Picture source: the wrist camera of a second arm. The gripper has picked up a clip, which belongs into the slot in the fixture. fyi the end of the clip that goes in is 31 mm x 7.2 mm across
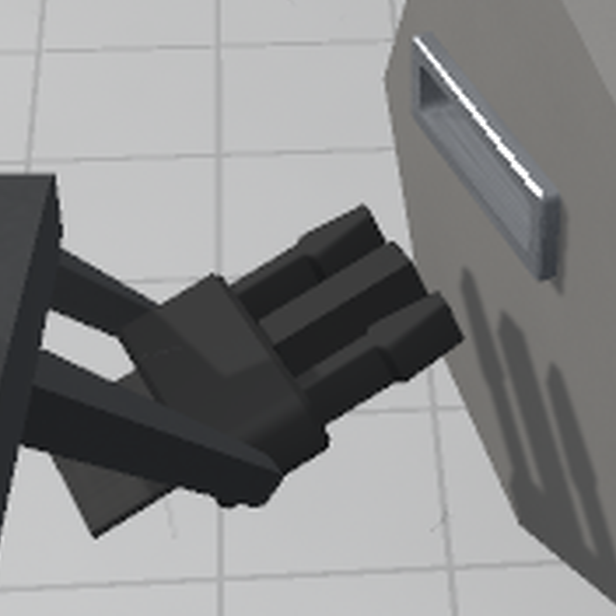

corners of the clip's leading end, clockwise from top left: [362, 201], [446, 300], [466, 341], [382, 241]

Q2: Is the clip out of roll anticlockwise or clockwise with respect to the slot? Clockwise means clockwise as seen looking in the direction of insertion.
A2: anticlockwise
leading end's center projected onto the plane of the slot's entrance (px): [462, 254]
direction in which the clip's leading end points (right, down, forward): [0.84, -0.52, 0.15]
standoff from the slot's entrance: 0.0071 m
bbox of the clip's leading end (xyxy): [362, 201, 466, 341]
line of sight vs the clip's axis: 83°

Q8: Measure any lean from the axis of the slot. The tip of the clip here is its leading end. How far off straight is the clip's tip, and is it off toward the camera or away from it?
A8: 12°, toward the camera

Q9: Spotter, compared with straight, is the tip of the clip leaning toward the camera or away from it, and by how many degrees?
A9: Toward the camera, 12°
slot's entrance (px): [472, 156]

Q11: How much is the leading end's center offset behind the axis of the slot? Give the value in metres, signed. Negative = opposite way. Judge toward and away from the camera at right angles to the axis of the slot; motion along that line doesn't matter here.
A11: 0.0135

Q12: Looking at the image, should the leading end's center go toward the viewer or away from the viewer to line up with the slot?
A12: toward

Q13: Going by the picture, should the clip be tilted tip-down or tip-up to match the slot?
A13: tip-down
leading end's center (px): [413, 269]
